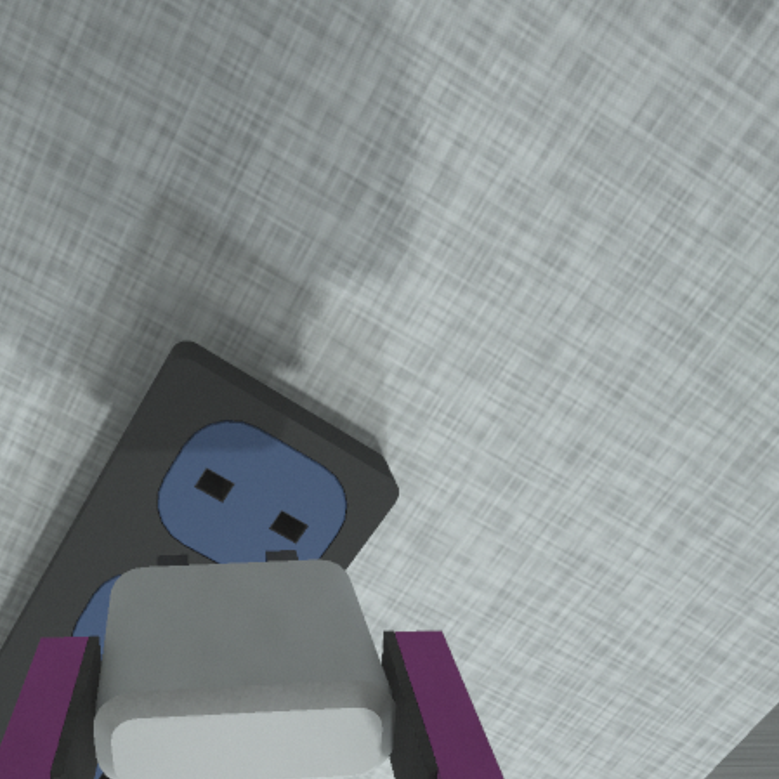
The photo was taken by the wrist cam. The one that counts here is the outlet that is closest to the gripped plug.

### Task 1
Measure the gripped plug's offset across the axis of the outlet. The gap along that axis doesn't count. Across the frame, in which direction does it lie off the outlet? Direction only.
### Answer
left

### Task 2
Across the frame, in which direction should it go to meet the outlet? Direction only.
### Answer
right

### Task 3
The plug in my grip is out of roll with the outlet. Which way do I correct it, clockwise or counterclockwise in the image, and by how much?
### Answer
Clockwise, by 32°.

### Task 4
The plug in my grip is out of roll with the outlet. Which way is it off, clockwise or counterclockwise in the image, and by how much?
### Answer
Counterclockwise, by 32°.

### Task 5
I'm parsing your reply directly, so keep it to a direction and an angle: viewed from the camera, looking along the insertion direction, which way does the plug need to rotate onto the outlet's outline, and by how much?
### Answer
clockwise 32°

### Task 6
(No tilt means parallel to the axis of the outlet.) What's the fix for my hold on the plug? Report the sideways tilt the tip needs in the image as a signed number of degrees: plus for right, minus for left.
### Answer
3°

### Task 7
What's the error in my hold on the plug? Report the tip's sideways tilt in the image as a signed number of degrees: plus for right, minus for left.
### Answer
-3°

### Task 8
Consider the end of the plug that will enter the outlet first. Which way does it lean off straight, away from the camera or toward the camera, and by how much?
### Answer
Toward the camera, 2°

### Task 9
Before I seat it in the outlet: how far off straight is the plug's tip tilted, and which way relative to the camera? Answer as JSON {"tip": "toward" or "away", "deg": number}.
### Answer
{"tip": "toward", "deg": 2}

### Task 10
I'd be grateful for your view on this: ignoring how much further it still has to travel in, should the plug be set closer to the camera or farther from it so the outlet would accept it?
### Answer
farther
